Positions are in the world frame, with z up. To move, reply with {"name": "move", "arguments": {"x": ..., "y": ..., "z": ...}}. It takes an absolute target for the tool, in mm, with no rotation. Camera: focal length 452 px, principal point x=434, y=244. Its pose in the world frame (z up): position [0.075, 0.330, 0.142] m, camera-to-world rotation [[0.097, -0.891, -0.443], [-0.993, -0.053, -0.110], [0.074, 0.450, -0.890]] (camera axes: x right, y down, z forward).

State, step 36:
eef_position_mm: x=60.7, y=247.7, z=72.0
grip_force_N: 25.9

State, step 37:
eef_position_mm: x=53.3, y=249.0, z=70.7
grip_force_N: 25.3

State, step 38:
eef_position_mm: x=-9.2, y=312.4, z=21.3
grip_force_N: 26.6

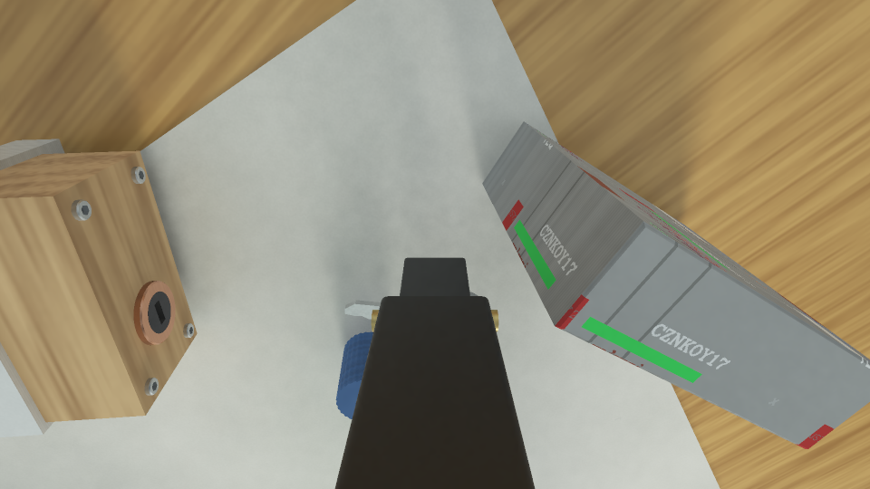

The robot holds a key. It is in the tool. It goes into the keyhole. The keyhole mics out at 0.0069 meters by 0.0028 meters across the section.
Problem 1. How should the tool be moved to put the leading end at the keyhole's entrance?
{"name": "move", "arguments": {"x": -10.7, "y": 365.6, "z": 24.1}}
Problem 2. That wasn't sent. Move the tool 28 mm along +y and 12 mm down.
{"name": "move", "arguments": {"x": -9.2, "y": 340.4, "z": 9.3}}
